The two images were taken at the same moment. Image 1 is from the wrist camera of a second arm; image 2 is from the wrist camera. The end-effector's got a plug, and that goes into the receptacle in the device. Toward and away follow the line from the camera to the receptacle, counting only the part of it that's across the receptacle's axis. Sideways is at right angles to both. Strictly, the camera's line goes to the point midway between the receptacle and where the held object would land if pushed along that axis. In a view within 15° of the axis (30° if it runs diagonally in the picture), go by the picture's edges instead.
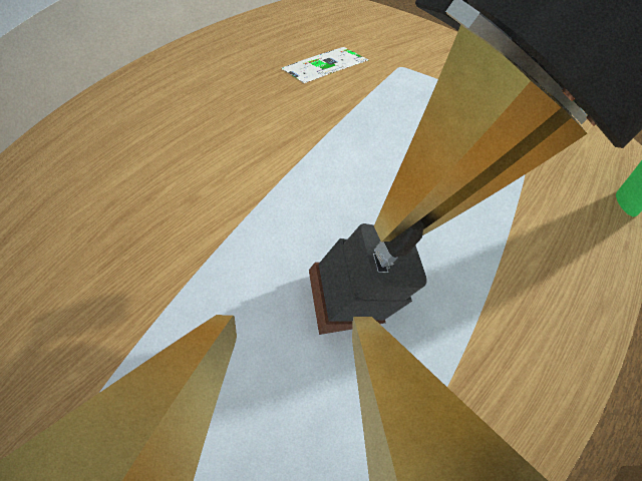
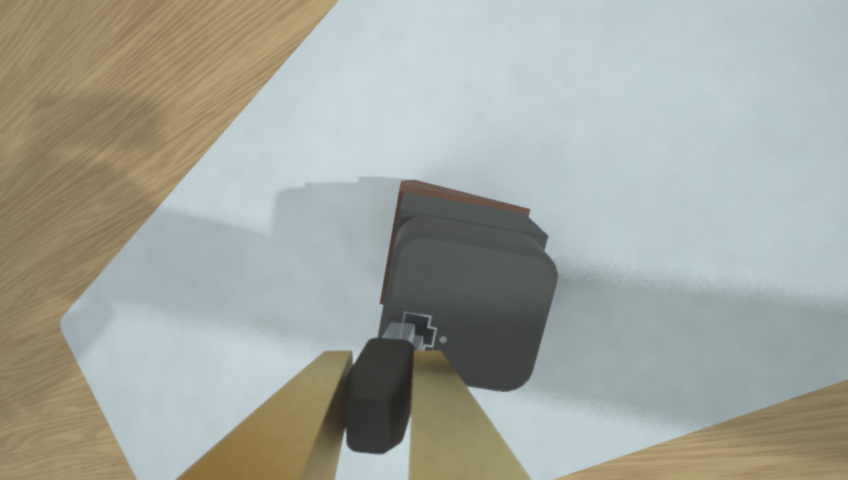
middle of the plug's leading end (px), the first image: (382, 257)
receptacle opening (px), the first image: (380, 263)
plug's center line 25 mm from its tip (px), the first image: (402, 233)
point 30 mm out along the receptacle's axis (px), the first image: (410, 235)
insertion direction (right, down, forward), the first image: [-0.42, 0.54, 0.73]
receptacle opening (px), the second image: (413, 334)
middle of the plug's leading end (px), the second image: (402, 342)
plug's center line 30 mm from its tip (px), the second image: (375, 405)
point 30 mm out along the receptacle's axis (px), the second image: (411, 395)
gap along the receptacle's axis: 6 mm
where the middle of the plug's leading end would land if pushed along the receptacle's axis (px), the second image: (403, 333)
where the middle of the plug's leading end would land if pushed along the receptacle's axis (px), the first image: (376, 262)

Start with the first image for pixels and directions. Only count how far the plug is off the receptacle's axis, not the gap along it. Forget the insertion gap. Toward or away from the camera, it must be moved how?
Away from the camera

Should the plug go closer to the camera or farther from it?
Farther

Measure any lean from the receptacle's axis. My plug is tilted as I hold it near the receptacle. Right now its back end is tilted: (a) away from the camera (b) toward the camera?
b

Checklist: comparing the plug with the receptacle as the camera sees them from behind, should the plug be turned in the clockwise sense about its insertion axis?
Yes

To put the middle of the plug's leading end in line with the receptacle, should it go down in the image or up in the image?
down

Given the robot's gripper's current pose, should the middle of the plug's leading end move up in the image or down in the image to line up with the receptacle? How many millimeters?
down, 2 mm

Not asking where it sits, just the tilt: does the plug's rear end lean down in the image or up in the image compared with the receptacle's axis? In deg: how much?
up, 5°
